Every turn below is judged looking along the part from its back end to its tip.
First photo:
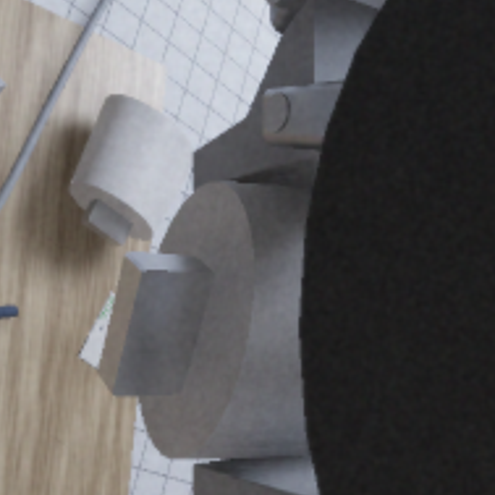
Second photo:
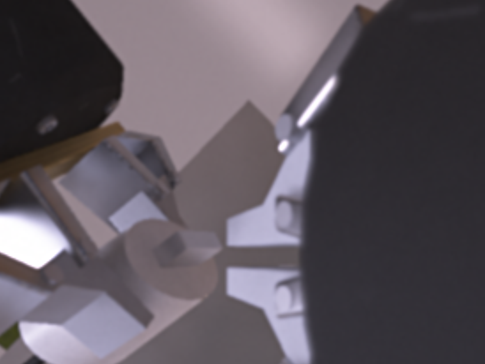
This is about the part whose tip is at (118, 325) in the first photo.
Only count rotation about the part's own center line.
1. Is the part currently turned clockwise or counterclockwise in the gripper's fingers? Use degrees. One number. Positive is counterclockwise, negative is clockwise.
28
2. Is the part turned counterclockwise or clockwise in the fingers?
Counterclockwise
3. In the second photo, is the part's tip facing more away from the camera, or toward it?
Toward
